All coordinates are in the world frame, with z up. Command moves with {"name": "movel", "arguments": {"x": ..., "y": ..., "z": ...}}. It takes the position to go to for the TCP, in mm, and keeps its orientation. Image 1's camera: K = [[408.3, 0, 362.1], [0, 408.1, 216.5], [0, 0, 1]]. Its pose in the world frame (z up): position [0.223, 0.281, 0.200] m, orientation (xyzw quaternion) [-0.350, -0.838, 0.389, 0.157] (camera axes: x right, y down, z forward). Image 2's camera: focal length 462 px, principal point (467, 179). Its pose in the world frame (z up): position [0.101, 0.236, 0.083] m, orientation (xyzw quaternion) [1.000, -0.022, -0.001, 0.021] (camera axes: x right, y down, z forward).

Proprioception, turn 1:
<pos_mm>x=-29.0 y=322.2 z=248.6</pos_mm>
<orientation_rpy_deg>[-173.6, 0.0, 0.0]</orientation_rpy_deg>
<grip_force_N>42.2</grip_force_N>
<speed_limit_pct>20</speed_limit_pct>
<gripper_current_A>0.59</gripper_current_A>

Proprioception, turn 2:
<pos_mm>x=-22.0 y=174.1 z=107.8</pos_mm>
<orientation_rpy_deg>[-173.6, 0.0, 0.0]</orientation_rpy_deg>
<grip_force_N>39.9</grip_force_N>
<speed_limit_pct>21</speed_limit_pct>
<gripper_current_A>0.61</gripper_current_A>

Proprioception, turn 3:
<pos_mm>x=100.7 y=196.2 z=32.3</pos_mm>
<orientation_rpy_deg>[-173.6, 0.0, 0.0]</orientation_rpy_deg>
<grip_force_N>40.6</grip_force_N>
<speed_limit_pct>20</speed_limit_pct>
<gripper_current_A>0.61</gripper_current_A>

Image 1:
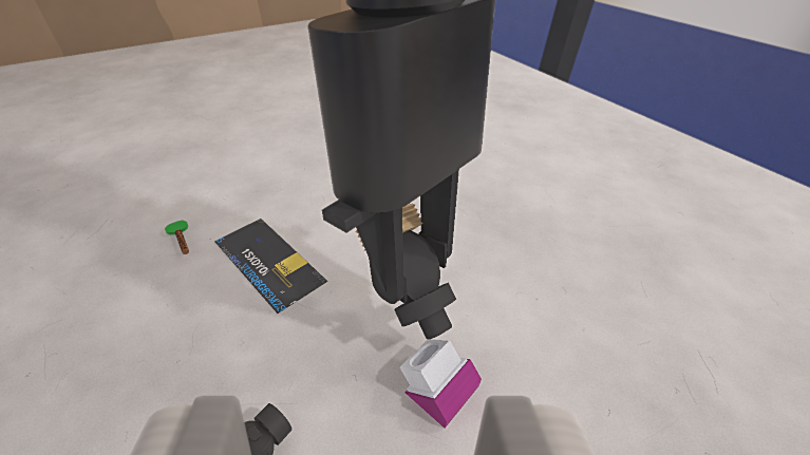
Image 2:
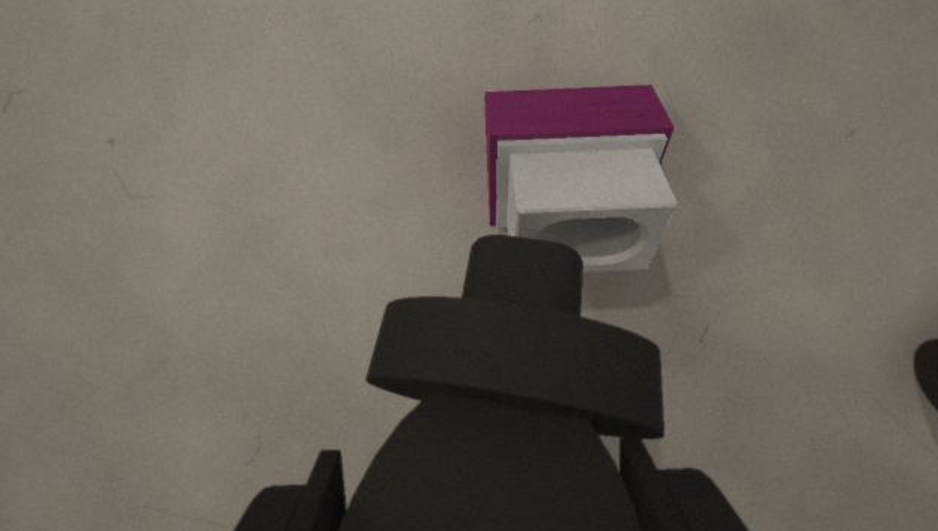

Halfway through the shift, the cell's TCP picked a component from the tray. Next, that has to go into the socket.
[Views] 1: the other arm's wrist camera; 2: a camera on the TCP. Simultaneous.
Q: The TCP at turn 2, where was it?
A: x=-22.0 y=174.1 z=107.8
